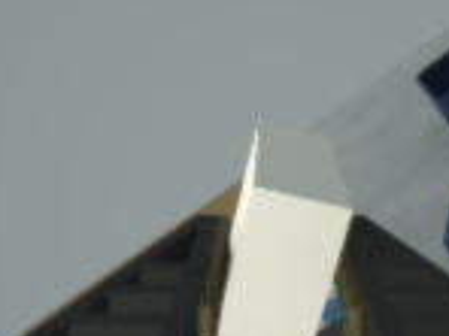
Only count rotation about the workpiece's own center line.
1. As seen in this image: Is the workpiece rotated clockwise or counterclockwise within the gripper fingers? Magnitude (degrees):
Clockwise, 14.0°
